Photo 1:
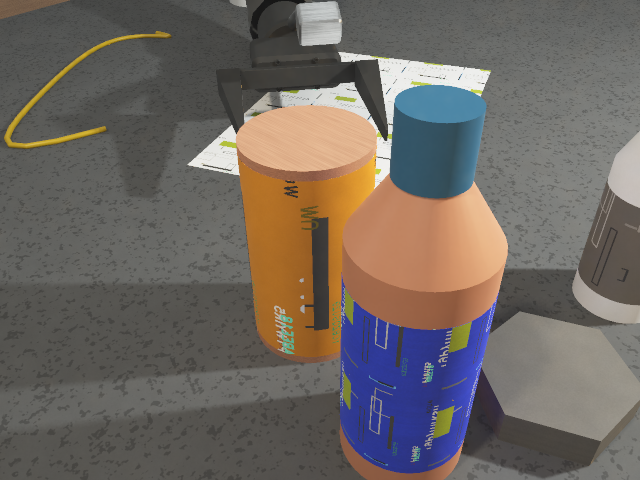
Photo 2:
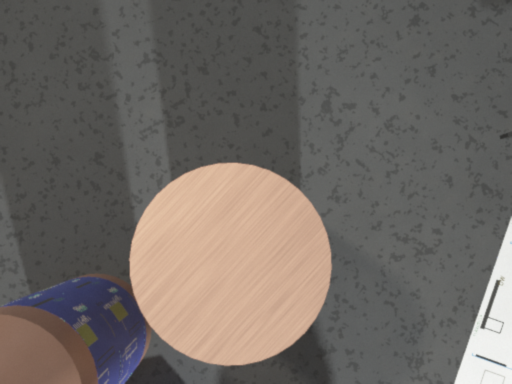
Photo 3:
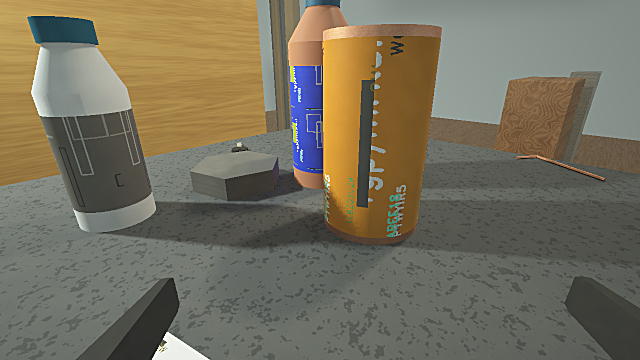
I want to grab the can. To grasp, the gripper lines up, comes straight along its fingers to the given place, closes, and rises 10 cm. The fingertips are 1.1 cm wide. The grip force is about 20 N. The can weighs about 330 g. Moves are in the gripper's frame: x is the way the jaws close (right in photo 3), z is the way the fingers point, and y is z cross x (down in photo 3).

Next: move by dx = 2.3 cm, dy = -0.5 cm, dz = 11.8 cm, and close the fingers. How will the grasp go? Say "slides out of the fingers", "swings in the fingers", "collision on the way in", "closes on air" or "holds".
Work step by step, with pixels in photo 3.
Open fingertips: (298, 148) and (459, 147)
Their height above the table: 5.6 cm
Way in: clear.
The fingers overlap it by 2.4 cm from their tips.
Width at the pads: 6.2 cm
Once gripped, the pads press on it about 15° from head-on.
Weight: about 330 g
Center of mass: (374, 136)
The pads can hold that.
Answer: holds
